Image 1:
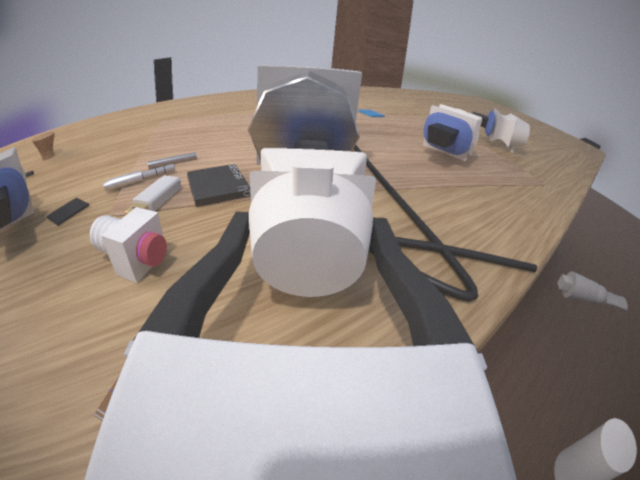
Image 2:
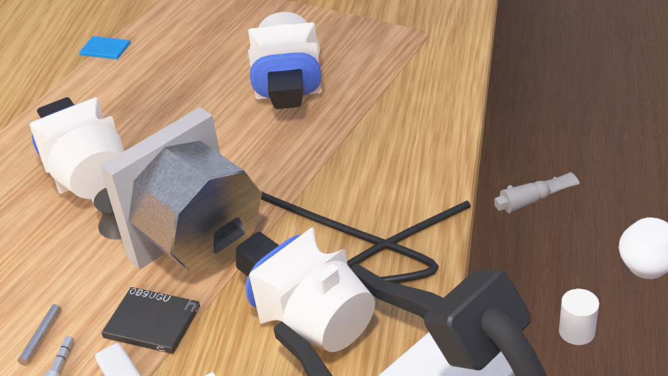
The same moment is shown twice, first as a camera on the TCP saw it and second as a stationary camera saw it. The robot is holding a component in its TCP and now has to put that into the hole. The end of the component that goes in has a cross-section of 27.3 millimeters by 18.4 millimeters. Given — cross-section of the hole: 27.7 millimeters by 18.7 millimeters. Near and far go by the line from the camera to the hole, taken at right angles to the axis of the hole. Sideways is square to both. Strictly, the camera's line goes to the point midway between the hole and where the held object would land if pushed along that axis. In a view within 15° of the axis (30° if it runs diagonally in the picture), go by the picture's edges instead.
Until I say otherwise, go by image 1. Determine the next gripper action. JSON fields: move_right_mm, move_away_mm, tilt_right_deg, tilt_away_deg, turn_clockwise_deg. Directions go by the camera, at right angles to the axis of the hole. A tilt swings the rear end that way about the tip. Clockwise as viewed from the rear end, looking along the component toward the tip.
{"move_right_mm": -2.4, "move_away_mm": -2.3, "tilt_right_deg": 0, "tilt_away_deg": 0, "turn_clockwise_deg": 2}
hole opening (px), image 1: (310, 152)
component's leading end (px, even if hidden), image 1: (313, 166)
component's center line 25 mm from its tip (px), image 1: (312, 182)
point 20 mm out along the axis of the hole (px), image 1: (309, 163)
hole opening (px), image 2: (228, 234)
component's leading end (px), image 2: (249, 248)
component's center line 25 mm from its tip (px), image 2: (274, 266)
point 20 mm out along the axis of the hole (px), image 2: (247, 248)
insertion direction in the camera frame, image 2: [-0.68, -0.44, 0.58]
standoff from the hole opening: 19 mm
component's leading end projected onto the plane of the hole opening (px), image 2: (231, 234)
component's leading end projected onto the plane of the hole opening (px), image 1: (313, 156)
